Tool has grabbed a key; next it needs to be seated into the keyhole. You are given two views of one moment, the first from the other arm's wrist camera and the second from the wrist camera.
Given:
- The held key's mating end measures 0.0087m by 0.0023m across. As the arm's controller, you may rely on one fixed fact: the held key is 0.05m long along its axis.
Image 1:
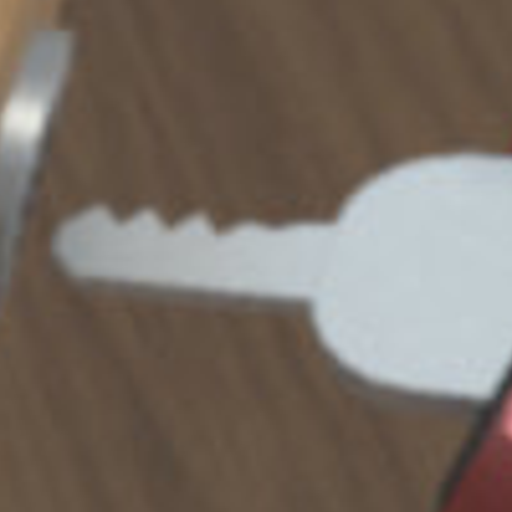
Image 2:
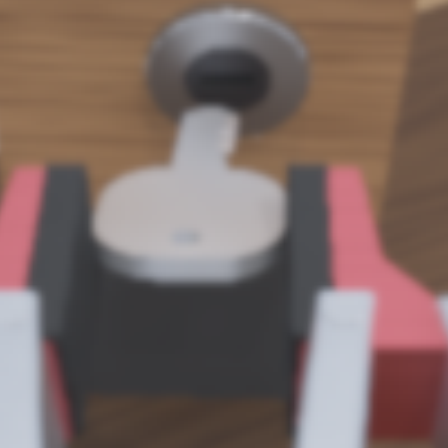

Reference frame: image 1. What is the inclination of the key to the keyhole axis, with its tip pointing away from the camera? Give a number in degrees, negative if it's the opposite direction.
16

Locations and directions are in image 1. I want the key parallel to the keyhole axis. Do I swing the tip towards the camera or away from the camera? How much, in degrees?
16° towards

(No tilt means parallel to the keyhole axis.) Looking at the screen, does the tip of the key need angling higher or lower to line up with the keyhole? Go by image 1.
Higher

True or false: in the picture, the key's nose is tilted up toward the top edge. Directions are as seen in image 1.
False

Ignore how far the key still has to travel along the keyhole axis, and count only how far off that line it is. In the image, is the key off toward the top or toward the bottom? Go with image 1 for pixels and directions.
Bottom

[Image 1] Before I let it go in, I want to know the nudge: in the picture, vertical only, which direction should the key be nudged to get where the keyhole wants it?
Up

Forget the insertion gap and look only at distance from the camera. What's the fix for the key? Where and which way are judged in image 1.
Move it toward the camera.
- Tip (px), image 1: [58, 244]
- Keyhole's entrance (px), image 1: [34, 183]
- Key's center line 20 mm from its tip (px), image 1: [284, 266]
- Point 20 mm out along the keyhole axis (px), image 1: [256, 241]
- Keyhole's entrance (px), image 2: [227, 80]
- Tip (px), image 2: [212, 114]
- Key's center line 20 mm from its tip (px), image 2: [201, 167]
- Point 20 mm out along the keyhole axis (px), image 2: [225, 164]
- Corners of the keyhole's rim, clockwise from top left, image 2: [200, 72], [256, 74], [255, 88], [199, 86]
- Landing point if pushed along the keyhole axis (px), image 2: [213, 99]
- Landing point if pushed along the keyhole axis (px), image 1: [19, 234]

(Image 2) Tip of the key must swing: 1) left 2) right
1

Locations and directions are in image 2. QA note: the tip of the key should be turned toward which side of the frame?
Left

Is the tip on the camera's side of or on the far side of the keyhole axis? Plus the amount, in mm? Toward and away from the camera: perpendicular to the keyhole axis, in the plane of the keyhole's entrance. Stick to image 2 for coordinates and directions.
4 mm to the far side

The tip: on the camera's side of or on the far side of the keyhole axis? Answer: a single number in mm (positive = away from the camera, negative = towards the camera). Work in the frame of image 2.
4
